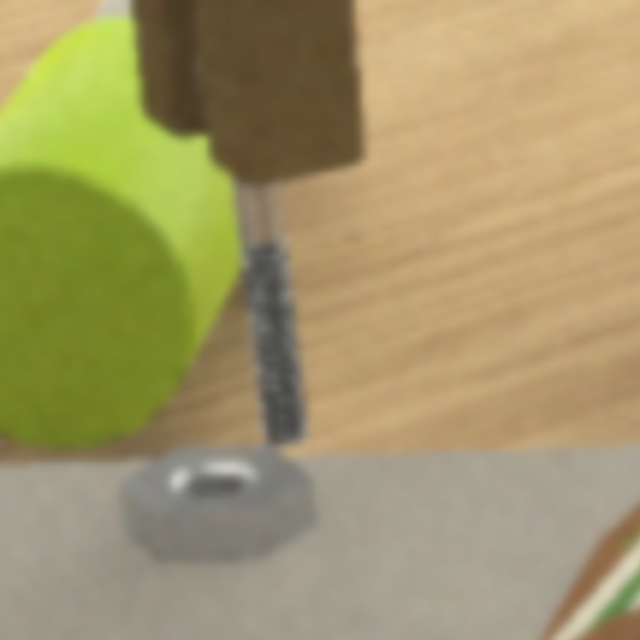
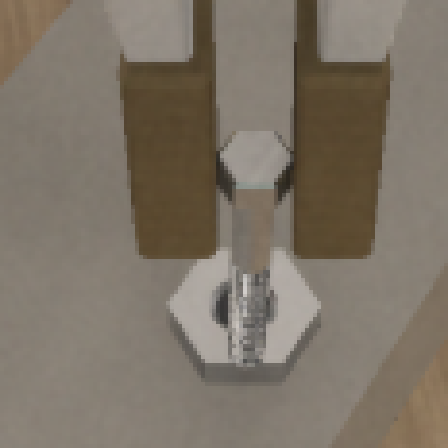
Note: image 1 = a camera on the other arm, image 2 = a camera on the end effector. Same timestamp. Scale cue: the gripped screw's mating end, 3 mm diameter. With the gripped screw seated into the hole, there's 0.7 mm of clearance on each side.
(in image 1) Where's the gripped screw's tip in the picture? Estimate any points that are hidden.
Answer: (286, 438)
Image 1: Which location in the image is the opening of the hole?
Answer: (214, 479)
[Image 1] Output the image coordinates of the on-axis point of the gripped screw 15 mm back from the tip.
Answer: (258, 205)
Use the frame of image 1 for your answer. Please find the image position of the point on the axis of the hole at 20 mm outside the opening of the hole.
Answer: (179, 165)
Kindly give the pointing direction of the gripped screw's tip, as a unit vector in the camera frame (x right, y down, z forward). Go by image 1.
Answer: [0.05, 0.86, 0.51]
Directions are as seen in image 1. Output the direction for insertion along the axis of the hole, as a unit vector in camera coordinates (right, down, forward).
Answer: [0.03, 0.85, 0.52]
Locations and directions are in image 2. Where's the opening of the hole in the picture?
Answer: (244, 305)
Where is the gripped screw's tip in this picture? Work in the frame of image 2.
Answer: (246, 352)
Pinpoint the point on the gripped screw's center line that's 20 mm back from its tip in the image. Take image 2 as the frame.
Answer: (253, 198)
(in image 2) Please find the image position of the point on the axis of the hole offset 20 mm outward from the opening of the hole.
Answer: (245, 151)
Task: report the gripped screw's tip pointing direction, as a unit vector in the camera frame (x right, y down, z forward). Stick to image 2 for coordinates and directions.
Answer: [-0.03, 0.49, 0.87]
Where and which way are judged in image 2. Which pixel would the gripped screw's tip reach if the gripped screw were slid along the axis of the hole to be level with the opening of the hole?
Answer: (246, 361)
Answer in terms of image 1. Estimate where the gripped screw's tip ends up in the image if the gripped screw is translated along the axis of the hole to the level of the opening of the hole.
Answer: (288, 460)
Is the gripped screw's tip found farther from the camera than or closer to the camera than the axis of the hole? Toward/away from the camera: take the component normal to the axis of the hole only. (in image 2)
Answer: closer
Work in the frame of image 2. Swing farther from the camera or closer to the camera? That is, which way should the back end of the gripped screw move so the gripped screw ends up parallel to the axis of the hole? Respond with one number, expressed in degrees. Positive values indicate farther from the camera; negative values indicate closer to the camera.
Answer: -1
